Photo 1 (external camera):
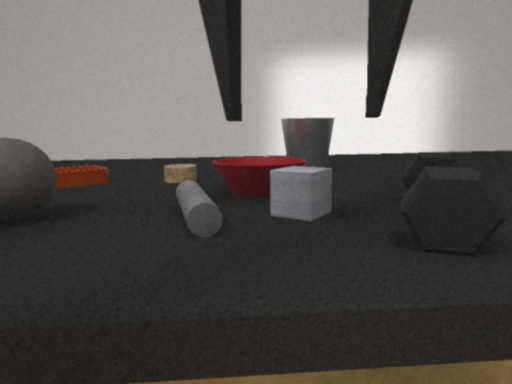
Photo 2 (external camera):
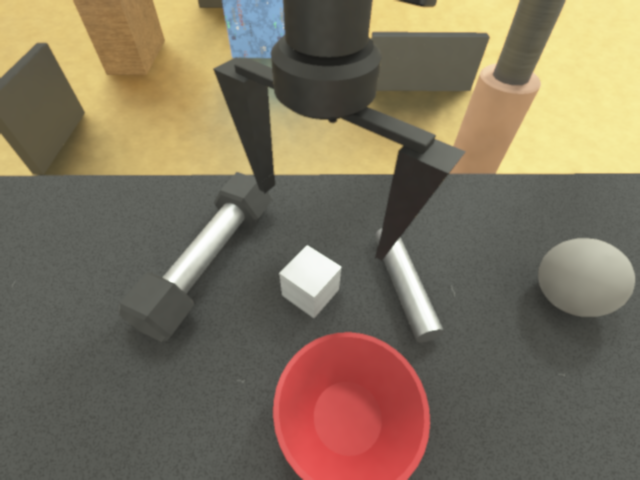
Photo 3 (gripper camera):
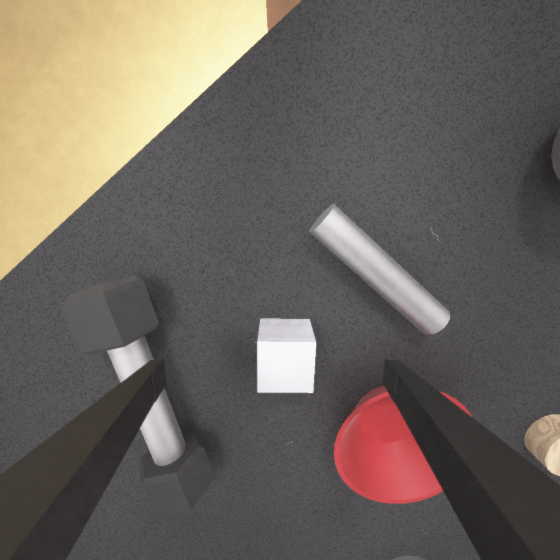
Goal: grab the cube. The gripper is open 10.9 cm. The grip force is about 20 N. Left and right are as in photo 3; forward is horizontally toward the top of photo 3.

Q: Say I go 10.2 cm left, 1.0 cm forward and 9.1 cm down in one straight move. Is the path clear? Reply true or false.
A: false
